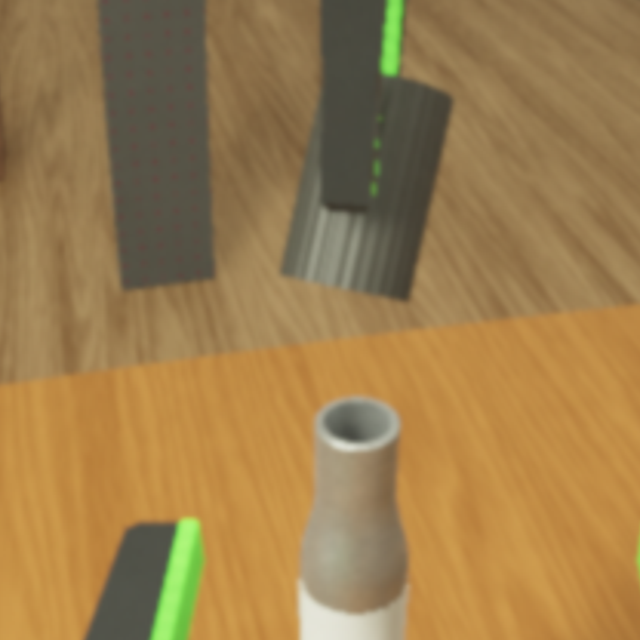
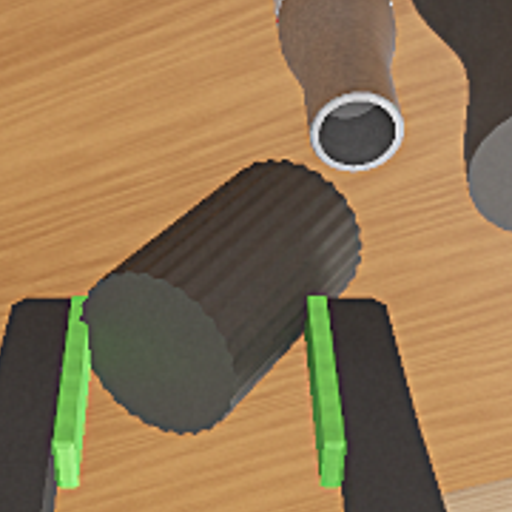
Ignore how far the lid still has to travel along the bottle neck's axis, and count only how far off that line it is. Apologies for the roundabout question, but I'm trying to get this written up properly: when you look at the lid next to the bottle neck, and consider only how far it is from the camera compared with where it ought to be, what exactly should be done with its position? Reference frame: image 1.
Move it closer to the camera
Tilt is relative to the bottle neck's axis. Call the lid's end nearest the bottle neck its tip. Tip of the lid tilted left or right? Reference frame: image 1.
Left
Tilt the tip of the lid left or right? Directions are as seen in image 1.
Right
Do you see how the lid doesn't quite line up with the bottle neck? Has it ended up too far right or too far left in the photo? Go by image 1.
It's ended up too far left.
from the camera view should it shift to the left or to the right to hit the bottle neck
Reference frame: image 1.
to the right
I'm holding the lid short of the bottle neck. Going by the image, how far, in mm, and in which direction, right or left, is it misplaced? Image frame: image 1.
2 mm, left
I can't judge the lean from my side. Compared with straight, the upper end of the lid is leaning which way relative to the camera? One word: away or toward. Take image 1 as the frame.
away
